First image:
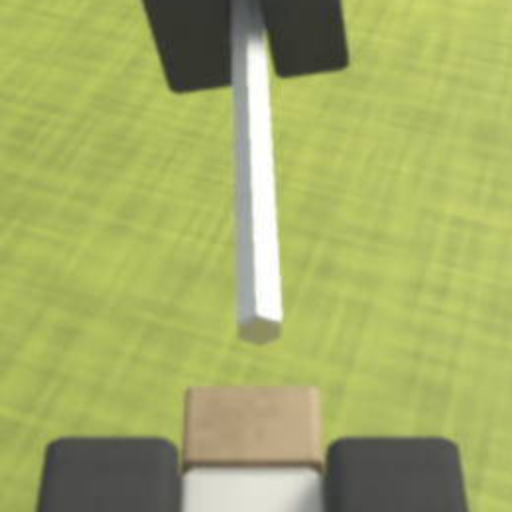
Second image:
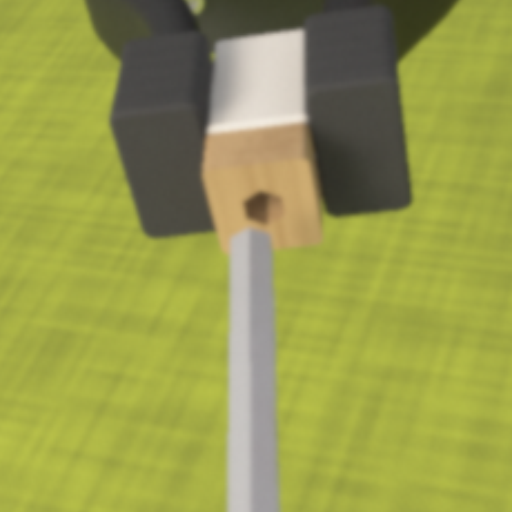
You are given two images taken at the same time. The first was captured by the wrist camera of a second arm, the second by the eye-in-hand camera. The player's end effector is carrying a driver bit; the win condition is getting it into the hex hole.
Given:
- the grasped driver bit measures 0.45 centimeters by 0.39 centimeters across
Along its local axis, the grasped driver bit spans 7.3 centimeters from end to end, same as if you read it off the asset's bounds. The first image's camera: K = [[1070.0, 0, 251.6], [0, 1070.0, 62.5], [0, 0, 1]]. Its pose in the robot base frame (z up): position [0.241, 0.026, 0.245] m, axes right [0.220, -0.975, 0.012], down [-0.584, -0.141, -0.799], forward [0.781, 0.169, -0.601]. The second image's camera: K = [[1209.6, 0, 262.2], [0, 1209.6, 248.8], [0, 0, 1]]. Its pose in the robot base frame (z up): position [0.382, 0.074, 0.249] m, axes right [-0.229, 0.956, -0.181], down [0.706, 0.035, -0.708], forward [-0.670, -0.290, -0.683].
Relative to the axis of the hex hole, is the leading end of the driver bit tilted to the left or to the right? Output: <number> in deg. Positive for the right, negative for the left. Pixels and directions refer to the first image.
1
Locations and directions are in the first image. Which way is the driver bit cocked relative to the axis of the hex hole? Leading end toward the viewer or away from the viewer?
toward
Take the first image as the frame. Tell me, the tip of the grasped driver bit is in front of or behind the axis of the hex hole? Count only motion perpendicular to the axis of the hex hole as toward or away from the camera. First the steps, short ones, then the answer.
The first image: leading end at x=259, y=332, hex hole at x=252, y=425
The second image: leading end at x=252, y=242, hex hole at x=264, y=208
Let g be the gap along the axis, d the offset away from the first image's camera, and s the offset to the right in the first image
s ≈ 0.7 mm
In the first image it looks 7.9 mm out along the axis: 0.85 g - 0.52 d = 7.9
In the second image it looks 3.4 mm out along the axis: 0.63 g + 0.76 d + 0.15 s = 3.4
Solving: g = 7.9 mm, d = -2.2 mm
Final answer: in front
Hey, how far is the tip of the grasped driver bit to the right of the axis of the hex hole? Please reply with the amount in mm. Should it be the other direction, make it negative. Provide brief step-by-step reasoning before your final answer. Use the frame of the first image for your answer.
Leading end at x=259, y=332, hex hole at x=252, y=425
Gap along the axis ≈ 7.8 mm
Pushed straight in, it lands at x=259, y=410
Its miss has a component of 7.8 px to the right
Scale that way ≈ 11.89 px/mm
Offset = 7.8 / 11.89 = 0.7 mm
Final answer: 0.7
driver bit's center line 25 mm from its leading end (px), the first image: x=252, y=146
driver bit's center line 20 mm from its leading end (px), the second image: x=253, y=401
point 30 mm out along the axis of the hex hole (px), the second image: x=256, y=429
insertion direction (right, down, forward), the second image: [0.02, -0.66, 0.75]
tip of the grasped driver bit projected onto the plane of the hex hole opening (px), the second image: x=254, y=192
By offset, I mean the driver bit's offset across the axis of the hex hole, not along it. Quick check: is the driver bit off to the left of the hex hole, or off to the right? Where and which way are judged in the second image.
It's off to the left.
